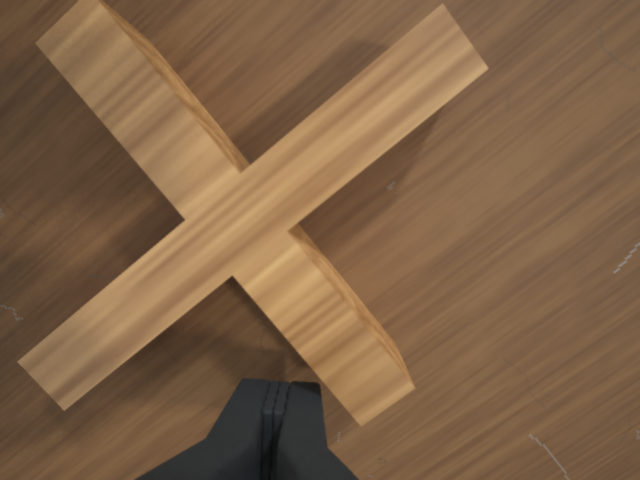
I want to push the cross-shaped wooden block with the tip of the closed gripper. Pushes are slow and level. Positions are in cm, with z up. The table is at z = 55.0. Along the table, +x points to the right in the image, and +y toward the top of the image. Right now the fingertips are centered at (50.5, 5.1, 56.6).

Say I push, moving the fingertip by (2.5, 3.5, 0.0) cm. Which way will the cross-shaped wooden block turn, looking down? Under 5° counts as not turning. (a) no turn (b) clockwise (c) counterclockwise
c

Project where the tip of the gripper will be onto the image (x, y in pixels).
(370, 293)

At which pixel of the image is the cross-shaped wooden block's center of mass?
(248, 220)

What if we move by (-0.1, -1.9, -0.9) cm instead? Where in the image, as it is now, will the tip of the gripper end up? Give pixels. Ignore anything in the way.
(281, 453)

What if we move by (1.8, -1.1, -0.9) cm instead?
(342, 431)
